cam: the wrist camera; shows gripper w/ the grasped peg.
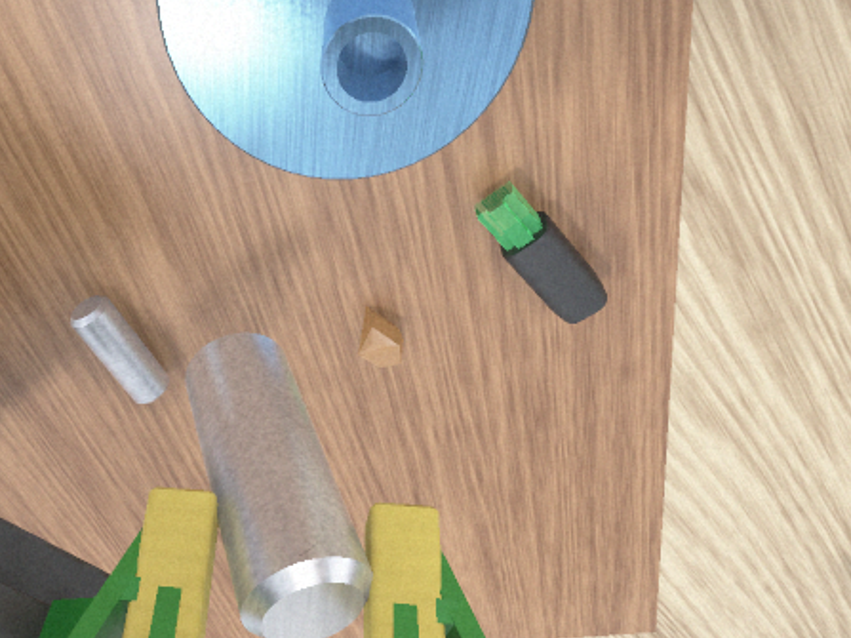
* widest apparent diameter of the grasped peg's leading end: 78 px
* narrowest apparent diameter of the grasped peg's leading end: 58 px

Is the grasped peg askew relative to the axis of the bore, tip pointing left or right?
left
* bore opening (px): [371, 68]
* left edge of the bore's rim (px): [336, 66]
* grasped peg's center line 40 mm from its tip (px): [311, 609]
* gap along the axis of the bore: 0.0832 m
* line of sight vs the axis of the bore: 21°
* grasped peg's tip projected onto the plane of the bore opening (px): [276, 116]
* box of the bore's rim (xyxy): [336, 32, 407, 102]

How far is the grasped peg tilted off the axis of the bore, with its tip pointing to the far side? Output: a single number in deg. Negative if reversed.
2
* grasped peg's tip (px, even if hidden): [234, 365]

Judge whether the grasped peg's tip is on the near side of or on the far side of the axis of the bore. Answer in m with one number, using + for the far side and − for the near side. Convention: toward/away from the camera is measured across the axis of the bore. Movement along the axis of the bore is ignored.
0.0122

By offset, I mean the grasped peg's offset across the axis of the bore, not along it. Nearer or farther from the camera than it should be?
farther
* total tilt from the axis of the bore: 18°
